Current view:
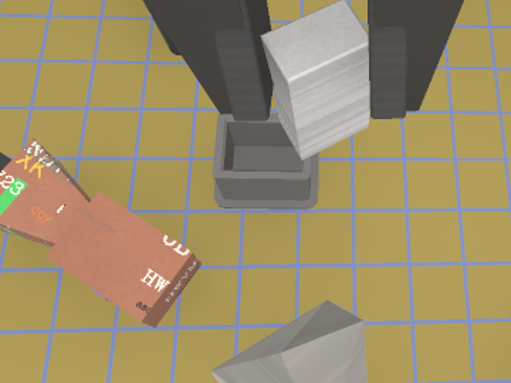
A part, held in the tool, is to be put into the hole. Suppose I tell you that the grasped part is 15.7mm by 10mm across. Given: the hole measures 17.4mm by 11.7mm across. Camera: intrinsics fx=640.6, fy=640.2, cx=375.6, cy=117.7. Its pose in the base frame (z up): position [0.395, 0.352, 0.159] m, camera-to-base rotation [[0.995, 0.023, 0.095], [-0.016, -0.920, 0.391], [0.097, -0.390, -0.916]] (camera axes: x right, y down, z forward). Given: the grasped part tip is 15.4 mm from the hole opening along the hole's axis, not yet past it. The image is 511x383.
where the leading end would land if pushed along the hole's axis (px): (322, 150)

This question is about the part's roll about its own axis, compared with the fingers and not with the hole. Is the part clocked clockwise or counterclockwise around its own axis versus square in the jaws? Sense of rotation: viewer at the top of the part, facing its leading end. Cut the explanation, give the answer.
counterclockwise

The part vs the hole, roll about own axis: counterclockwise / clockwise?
counterclockwise

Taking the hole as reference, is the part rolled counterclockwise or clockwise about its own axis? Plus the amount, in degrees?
29.0° counterclockwise

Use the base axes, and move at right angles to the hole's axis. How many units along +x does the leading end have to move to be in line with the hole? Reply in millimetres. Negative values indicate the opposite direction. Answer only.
-14

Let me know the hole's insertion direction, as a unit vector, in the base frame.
[0.00, 0.00, -1.00]

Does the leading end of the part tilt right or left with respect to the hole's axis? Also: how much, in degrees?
3.0° right

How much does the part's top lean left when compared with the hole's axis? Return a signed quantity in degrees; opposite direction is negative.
3.0

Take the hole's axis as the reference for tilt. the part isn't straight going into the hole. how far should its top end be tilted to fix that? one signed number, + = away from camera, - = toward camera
-2.5°
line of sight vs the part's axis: 24.7°

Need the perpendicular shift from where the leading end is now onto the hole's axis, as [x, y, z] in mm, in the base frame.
[-13.7, 1.0, 0.0]
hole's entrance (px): (263, 144)
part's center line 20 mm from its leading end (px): (320, 79)
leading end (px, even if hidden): (324, 125)

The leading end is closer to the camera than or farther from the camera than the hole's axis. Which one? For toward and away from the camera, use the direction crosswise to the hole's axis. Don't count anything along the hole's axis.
closer

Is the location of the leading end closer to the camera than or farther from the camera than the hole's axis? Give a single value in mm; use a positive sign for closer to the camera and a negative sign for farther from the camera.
2
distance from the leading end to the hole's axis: 14 mm
